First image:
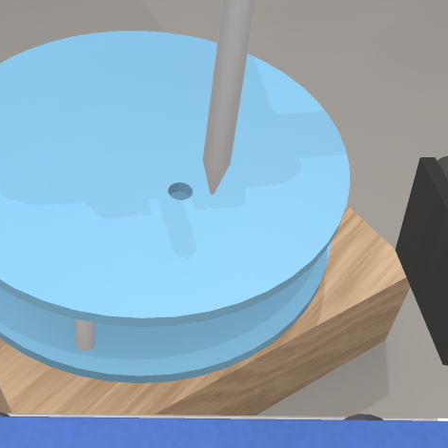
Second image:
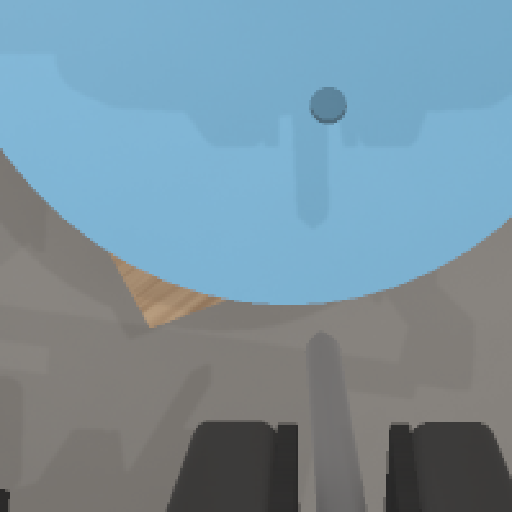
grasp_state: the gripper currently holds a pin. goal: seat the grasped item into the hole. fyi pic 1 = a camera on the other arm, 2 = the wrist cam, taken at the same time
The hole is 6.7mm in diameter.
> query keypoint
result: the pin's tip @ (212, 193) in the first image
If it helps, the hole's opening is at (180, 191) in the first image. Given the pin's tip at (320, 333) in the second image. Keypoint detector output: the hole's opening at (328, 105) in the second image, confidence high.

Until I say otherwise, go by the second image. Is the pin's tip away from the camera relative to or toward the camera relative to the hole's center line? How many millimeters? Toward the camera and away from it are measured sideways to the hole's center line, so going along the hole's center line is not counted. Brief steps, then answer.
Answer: The second image: leading end at (320, 333), hole at (328, 105)
The first image: leading end at (212, 193), hole at (180, 191)
Let g be the gap along the axis, d the offset away from the second image's camera, and s the offset to the right in the second image
s ≈ -2.0 mm
In the second image it looks 37.2 mm out along the axis: 0.23 g + 0.97 d + 0.02 s = 37.2
In the first image it looks 0.2 mm out along the axis: 0.71 g - 0.68 d + 0.2 s = 0.2
Solving: g = 30.7 mm, d = 31.1 mm
=> away, 31.1 mm
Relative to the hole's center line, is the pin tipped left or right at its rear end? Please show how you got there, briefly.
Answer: Leading end at (320, 333)
50 mm back along its center line: (336, 469)
If it were straight, that would be at (321, 506)
The difference has a component of 16.0 px right
At about 7.88 px/mm, that's 16.0 / 7.88 = 2.0 mm
Its rear end leans asin(2.0 / 50) = 2° that way, so its leading end points left
=> right
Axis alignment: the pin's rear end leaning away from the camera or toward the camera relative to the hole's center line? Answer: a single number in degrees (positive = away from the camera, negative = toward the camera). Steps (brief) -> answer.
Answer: Leading end at (320, 333)
50 mm back along its center line: (336, 469)
If it were straight, that would be at (321, 506)
The difference has a component of 35.2 px toward the camera
At about 6.38 px/mm, that's 35.2 / 6.38 = 5.5 mm
Its rear end leans asin(5.5 / 50) = 6° that way, so its leading end points away from the camera
=> -6
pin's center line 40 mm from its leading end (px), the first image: (236, 19)
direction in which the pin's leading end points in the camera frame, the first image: [-0.05, 0.80, 0.59]
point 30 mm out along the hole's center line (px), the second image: (330, 152)
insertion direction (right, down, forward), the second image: [0.01, -0.54, 0.84]
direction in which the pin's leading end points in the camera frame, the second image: [-0.03, -0.44, 0.90]
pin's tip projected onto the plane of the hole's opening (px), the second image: (320, 264)
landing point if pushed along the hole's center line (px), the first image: (199, 282)
